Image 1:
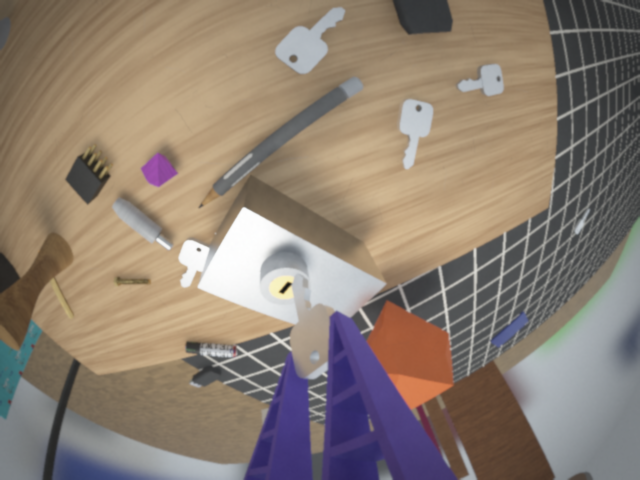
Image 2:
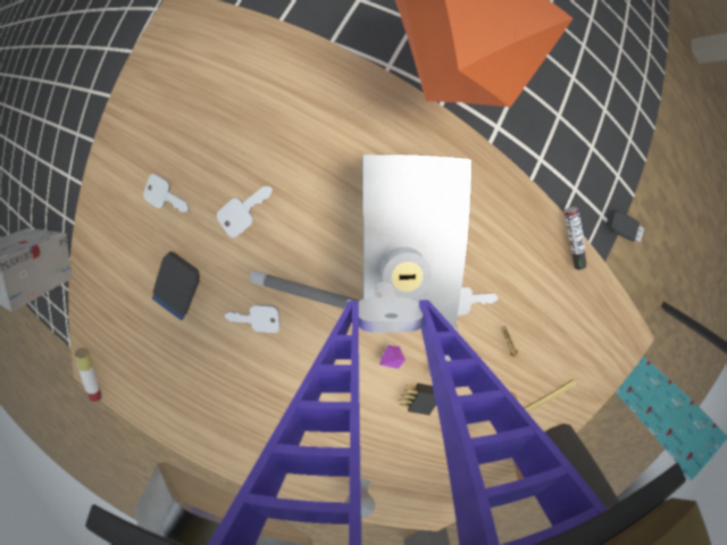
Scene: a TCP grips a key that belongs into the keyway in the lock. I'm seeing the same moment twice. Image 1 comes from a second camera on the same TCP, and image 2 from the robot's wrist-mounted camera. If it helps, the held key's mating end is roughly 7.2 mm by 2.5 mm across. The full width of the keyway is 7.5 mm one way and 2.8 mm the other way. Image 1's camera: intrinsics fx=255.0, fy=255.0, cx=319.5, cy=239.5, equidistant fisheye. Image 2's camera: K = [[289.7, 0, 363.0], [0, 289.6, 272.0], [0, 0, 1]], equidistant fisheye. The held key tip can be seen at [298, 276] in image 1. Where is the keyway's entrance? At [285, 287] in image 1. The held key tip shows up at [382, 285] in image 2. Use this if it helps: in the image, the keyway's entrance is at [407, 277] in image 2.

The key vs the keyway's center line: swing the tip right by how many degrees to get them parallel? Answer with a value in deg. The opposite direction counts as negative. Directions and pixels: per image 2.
+1
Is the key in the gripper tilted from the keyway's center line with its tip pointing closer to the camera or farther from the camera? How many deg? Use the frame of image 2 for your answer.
4 deg farther
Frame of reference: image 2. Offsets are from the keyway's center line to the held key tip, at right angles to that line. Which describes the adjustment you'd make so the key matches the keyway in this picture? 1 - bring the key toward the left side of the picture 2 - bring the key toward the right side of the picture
2
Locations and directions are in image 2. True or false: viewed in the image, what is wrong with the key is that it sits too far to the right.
False
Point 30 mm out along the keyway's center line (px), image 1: [292, 350]
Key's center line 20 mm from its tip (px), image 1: [308, 318]
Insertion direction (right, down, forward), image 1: [-0.17, -0.55, 0.82]
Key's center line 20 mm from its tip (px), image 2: [386, 303]
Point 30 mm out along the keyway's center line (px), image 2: [421, 308]
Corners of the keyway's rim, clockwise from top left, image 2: [398, 274], [416, 273], [415, 280], [398, 280]
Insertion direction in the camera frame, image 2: [-0.02, -0.33, 0.94]
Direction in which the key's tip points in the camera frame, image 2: [-0.02, -0.26, 0.96]
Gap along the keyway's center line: 4.6 mm
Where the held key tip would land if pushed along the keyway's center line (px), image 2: [381, 281]
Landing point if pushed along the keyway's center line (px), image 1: [297, 268]
